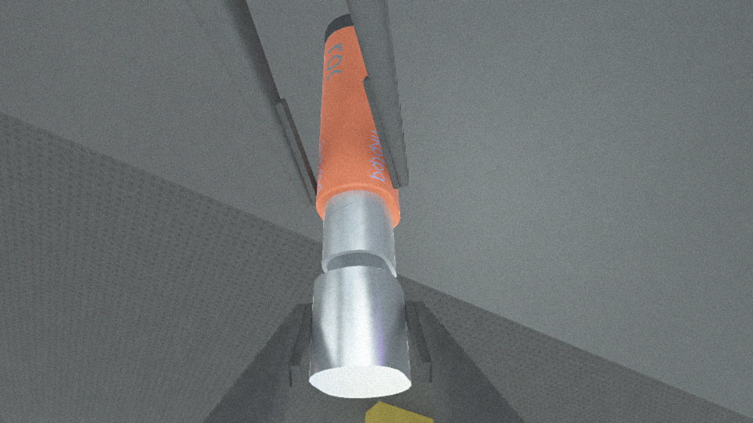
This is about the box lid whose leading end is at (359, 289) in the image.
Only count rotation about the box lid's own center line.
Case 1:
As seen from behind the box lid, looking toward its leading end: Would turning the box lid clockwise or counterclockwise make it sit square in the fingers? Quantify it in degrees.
Clockwise, 17.7°
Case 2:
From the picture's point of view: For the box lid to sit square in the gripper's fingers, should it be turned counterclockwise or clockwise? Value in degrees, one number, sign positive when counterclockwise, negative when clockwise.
-17.7
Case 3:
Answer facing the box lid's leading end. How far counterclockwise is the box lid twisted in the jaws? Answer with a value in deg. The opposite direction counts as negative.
-17.7
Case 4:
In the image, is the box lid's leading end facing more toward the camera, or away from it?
Away
